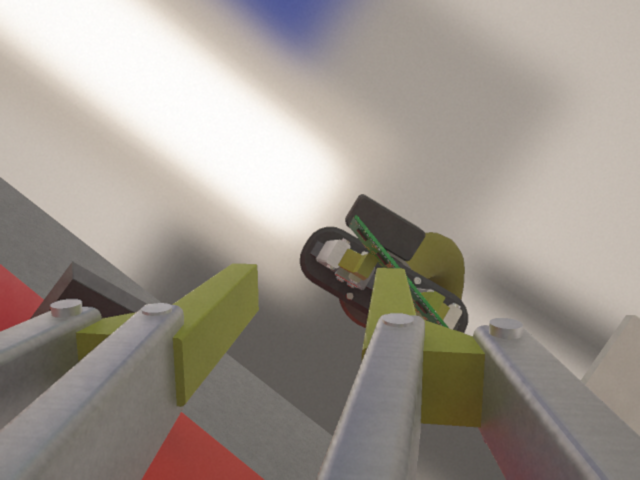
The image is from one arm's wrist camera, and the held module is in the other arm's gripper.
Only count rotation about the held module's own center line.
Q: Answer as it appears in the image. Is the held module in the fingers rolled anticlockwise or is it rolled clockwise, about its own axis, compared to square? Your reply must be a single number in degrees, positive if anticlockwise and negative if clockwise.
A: -20
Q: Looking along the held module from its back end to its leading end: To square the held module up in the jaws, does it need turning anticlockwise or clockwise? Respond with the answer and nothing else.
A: Clockwise
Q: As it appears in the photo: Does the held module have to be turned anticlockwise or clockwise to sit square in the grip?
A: Anticlockwise
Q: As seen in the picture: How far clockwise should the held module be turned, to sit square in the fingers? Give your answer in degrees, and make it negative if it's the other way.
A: -20
